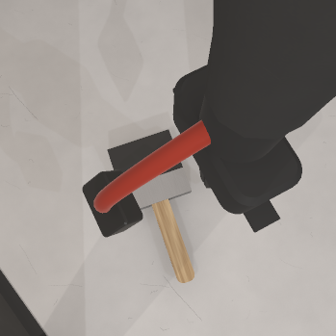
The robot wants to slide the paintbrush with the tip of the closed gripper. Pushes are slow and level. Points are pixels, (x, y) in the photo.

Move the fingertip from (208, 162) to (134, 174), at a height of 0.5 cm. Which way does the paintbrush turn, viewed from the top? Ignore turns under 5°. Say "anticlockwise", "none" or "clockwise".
anticlockwise
